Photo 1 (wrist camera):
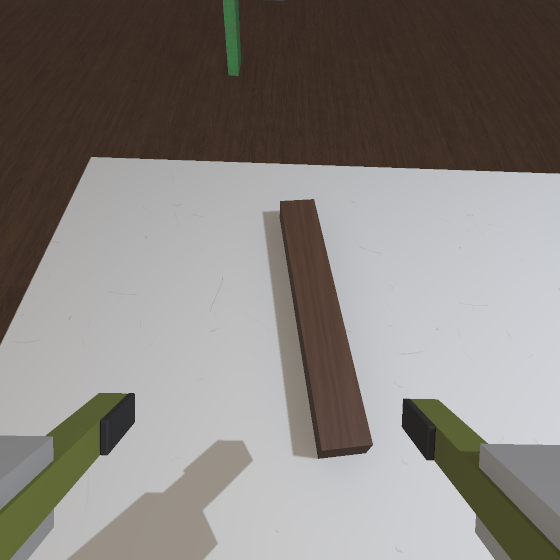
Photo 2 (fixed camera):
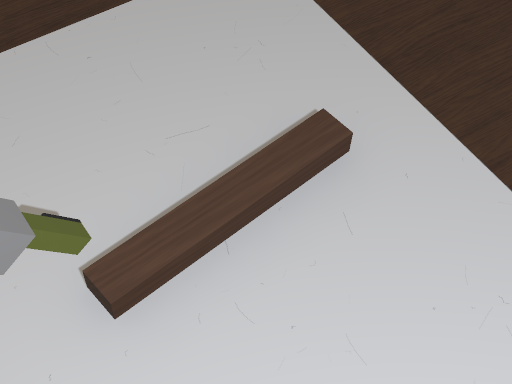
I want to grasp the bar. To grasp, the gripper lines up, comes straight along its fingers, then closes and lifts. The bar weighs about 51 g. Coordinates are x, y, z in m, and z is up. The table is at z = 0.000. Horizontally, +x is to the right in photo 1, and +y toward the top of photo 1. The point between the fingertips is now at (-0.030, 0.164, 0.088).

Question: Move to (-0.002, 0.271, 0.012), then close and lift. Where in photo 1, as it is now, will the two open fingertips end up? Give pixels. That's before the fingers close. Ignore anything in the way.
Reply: (243, 284) and (382, 288)

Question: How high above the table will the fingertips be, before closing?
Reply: 0.012 m

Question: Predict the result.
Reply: It's held firmly, and lifts cleanly.
